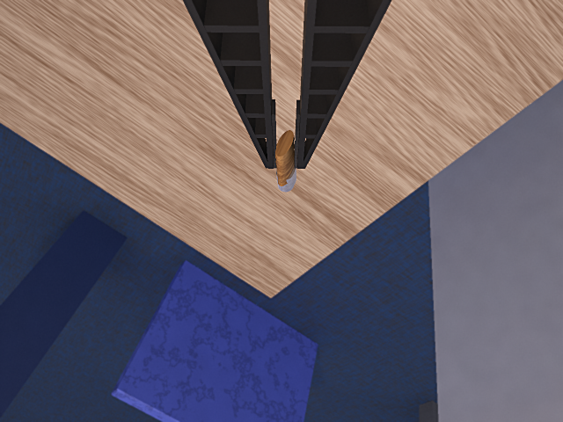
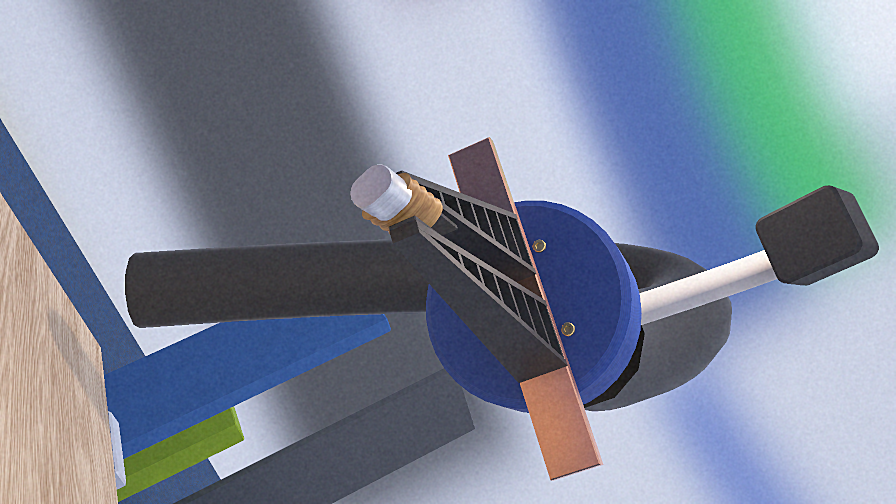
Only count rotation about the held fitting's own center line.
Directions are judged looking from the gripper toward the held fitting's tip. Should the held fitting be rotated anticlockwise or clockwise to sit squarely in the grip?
anticlockwise
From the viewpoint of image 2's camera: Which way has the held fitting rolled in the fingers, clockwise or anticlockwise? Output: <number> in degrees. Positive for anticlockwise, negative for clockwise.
21
